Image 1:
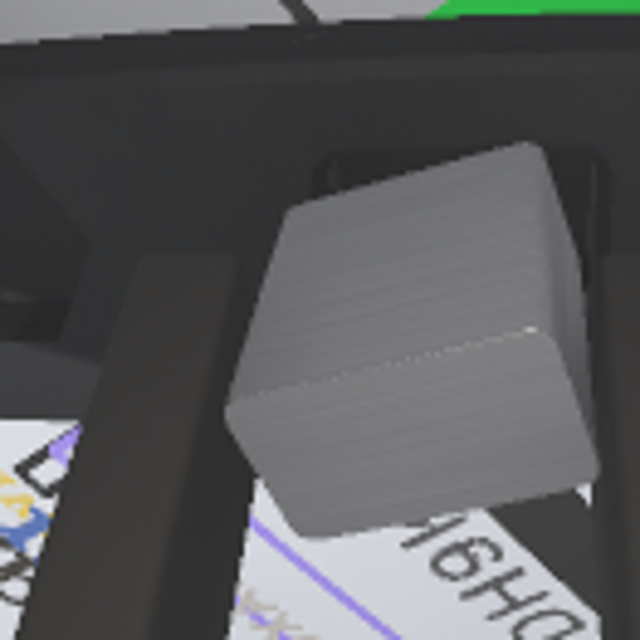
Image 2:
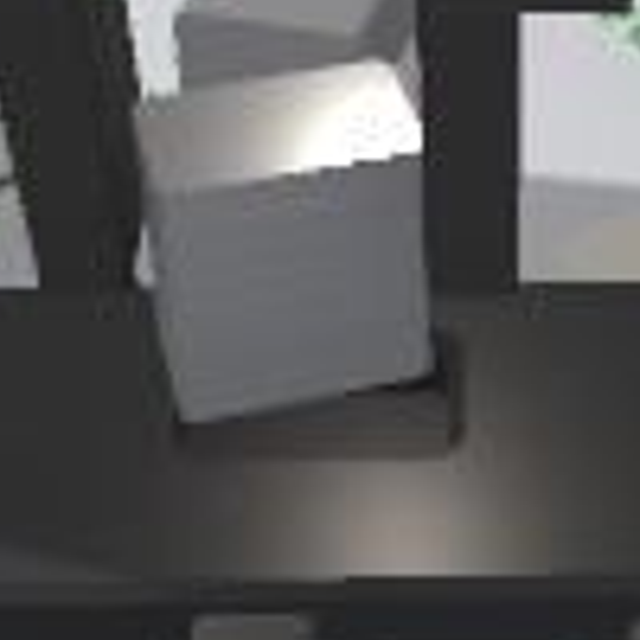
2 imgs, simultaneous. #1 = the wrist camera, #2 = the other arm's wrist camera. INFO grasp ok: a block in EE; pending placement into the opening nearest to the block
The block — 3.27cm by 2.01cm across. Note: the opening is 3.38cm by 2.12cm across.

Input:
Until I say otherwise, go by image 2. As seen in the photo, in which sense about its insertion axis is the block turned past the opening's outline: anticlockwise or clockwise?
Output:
anticlockwise
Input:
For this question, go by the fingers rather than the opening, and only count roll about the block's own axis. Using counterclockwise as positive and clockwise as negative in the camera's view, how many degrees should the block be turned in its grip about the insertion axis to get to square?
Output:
-17.2°
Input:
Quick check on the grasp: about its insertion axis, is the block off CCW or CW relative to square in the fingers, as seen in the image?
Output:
CCW
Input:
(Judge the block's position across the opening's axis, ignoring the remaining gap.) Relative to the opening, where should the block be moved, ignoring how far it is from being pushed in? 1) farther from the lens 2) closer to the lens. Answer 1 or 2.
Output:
2
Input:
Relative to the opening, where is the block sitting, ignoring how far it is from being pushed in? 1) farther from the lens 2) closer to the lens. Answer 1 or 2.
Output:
1
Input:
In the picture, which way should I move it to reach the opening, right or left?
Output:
right
